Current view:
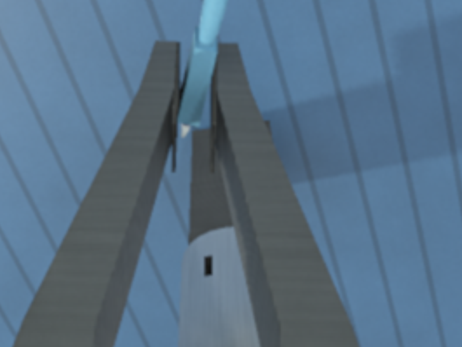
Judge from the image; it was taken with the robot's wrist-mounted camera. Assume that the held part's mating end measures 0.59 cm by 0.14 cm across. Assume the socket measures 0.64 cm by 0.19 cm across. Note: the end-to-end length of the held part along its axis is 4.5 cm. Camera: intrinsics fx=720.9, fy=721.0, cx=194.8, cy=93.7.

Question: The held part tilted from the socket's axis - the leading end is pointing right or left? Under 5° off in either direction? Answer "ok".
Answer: left
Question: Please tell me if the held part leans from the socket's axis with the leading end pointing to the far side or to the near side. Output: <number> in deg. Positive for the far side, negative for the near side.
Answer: 3
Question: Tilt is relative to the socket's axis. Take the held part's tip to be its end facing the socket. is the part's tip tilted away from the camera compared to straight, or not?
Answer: yes
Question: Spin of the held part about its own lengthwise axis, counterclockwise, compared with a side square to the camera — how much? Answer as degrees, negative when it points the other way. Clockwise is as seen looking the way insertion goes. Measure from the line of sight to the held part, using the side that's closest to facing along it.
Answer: 5
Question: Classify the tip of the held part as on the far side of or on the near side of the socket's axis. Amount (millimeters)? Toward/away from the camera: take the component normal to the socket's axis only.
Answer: far side, 9 mm
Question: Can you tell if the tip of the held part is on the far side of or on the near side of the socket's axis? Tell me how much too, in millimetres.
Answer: far side, 9 mm
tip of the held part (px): [183, 133]
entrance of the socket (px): [208, 265]
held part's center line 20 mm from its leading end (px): [203, 48]
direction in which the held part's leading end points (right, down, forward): [-0.21, 0.86, 0.46]
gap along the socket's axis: 28 mm
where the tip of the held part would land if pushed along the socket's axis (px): [205, 237]
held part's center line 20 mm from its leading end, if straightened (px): [165, 47]
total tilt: 22°
